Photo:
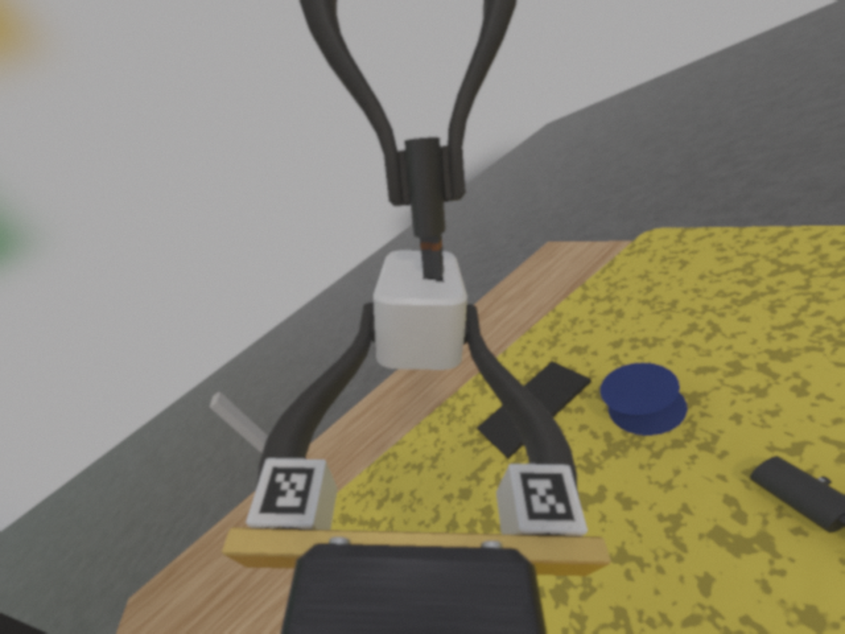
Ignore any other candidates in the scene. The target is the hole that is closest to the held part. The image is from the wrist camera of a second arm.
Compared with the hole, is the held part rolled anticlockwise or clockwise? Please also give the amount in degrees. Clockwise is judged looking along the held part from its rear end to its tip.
Can't tell exactly from this view: probably between 19° clockwise and 13° anticlockwise. A closer look or another angle would help.
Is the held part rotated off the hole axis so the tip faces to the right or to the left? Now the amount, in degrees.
right, 6°
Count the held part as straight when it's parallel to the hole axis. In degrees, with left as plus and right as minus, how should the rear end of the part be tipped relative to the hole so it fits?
-6°
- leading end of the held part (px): (433, 277)
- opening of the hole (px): (433, 278)
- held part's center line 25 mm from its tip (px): (428, 214)
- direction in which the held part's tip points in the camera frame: [0.09, 0.91, 0.40]
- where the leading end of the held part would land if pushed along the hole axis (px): (433, 278)
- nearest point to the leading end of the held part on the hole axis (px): (433, 277)
